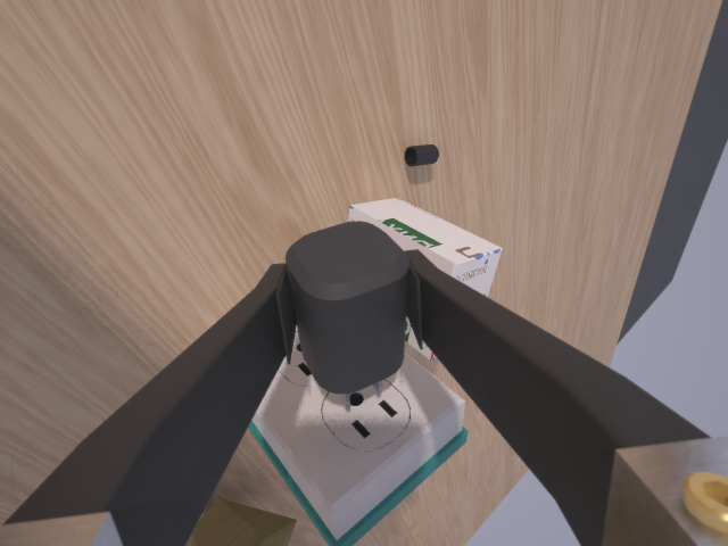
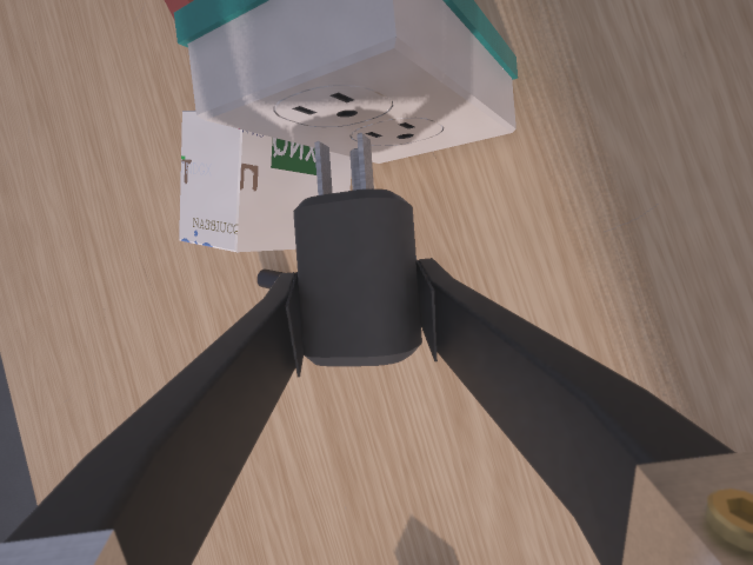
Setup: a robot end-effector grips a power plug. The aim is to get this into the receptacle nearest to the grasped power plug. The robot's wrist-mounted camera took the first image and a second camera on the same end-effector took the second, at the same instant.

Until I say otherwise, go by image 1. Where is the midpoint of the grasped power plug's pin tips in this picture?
(354, 384)
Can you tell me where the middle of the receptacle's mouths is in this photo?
(365, 409)
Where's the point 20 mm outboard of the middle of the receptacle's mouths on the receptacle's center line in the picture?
(362, 373)
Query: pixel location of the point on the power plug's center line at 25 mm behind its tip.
(351, 338)
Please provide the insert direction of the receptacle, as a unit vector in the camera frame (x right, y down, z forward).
[0.06, 0.80, 0.60]
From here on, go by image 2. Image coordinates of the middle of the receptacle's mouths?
(334, 108)
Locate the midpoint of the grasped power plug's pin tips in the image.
(349, 144)
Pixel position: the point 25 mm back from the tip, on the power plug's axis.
(356, 231)
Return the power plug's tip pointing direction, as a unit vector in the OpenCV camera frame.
[-0.07, -1.00, 0.00]
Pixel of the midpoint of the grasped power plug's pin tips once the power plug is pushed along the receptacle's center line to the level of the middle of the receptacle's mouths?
(346, 113)
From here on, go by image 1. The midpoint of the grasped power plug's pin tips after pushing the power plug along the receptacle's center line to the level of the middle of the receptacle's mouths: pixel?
(355, 399)
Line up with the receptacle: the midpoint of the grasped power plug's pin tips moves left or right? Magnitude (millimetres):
3 mm right
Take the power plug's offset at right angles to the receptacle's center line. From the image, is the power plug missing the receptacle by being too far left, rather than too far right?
Yes
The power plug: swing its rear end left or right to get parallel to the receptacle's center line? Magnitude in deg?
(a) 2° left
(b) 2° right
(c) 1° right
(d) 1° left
a
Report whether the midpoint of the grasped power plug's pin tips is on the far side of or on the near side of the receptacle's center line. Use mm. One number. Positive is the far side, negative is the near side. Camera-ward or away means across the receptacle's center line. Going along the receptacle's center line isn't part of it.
5
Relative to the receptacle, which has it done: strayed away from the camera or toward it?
away
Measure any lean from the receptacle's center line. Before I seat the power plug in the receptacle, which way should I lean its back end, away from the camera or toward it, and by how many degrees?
Away from the camera, by 3 degrees.
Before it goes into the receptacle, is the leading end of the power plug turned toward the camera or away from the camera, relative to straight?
away
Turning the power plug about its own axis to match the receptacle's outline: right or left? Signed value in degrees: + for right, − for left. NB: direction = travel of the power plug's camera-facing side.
12
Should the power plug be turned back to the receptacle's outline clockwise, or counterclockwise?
counterclockwise
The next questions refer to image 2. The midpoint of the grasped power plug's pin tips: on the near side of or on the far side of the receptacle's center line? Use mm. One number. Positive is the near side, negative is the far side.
-5
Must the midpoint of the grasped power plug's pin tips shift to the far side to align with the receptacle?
no
